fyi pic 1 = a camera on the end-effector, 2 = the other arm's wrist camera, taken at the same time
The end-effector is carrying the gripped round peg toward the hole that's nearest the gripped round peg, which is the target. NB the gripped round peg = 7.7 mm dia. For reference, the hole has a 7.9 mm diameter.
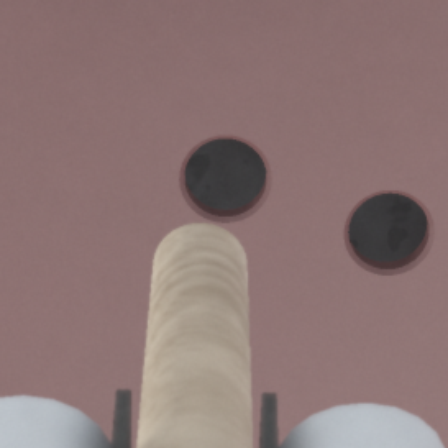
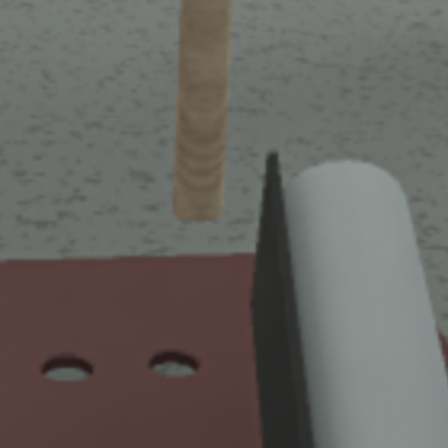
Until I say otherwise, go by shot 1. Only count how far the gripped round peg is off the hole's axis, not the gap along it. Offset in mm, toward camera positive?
1.0 mm
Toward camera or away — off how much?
1.0 mm toward the camera.
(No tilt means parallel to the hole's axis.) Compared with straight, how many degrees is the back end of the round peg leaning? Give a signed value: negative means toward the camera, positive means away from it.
+2°
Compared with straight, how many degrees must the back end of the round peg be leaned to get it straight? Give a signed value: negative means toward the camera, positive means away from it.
-2°
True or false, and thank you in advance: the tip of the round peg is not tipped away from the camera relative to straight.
True
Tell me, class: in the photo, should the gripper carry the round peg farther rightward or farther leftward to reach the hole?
It should carry it farther rightward.
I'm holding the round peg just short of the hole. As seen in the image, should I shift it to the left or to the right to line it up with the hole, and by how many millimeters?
To the right, 2.2 mm
